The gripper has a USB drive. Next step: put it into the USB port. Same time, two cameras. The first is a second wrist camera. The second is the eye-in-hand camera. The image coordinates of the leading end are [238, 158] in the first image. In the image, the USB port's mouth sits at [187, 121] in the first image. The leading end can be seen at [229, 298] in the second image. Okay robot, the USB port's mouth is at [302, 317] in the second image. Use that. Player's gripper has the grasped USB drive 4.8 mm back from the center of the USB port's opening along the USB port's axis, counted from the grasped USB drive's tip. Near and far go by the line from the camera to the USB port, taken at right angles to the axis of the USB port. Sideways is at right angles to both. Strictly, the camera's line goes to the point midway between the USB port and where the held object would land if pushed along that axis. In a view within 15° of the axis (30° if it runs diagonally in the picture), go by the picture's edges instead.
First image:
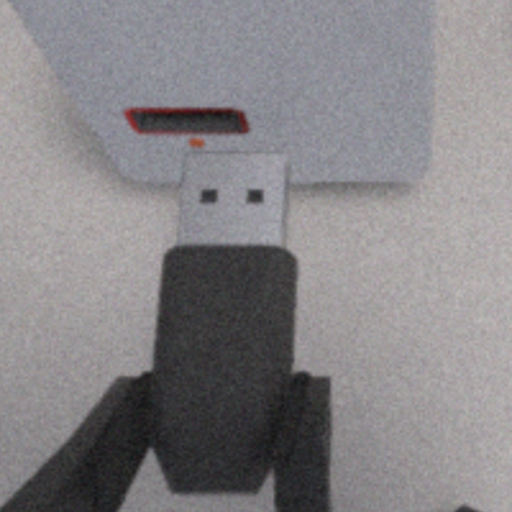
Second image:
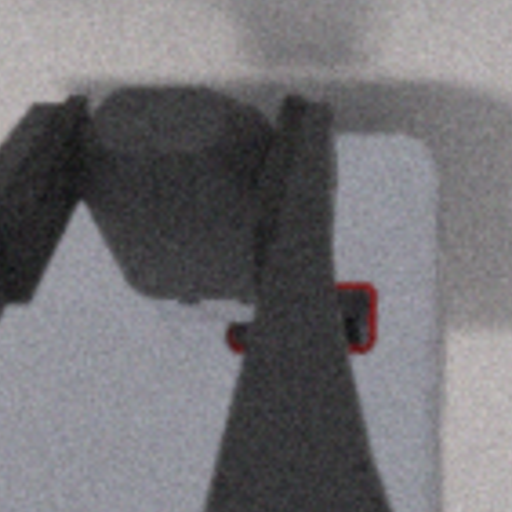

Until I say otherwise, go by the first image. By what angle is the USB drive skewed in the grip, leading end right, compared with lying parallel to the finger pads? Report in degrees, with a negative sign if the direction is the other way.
0
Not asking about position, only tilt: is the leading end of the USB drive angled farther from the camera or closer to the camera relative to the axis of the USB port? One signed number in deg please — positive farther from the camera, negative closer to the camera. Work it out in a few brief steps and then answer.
Leading end at [238, 158]
30 mm back along its center line: [220, 414]
If it were straight, that would be at [218, 412]
The difference has a component of 2.0 px farther from the camera
At about 1.85 px/mm, that's 2.0 / 1.85 = 1.1 mm
Its back end leans asin(1.1 / 30) = 2° that way, so its leading end points closer to the camera
=> -2
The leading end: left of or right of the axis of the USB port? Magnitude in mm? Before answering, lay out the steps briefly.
Leading end at [238, 158], USB port at [187, 121]
Gap along the axis ≈ 4.8 mm
Pushed straight in, it lands at [241, 122]
Its miss has a component of 53.4 px right
Scale that way ≈ 8.48 px/mm
Offset = 53.4 / 8.48 = 6.3 mm
=> 6.3 mm right
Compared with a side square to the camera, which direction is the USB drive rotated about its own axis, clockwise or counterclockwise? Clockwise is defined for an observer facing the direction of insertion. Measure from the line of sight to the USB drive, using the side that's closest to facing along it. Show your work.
Across its leading end, its midline runs from [188, 158] to [289, 158]
Square to the camera, that would run from [186, 154] to [289, 162]
So it's rolled about 11° counterclockwise
=> Counterclockwise
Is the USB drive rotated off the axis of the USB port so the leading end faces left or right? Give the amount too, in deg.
0°
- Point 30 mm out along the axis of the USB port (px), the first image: [162, 368]
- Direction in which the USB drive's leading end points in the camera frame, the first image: [0.00, -0.93, 0.37]
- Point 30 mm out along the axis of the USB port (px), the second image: [266, 206]
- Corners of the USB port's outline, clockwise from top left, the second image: [238, 289], [370, 289], [368, 345], [233, 345]
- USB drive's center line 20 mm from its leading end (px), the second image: [197, 215]
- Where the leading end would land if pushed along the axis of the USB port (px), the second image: [236, 313]
